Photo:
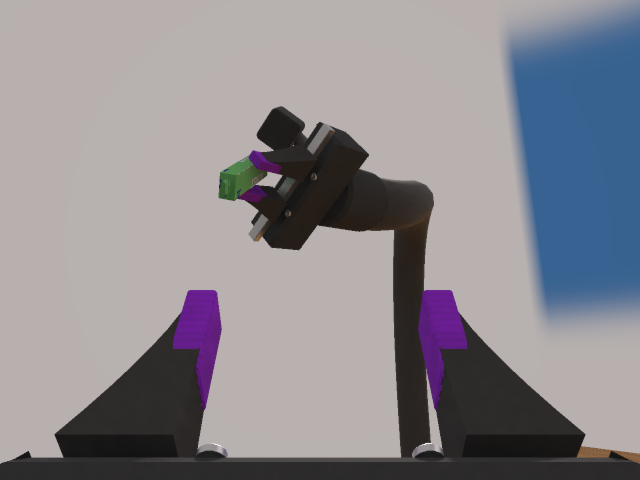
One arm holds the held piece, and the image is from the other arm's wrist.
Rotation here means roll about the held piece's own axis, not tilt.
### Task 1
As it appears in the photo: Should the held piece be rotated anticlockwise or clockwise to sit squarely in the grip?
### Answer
Clockwise
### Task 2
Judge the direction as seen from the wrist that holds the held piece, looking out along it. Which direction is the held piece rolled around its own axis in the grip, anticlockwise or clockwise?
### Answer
Clockwise
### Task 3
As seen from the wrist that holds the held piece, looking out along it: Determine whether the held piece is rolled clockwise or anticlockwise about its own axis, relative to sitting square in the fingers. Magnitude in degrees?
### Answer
27° clockwise
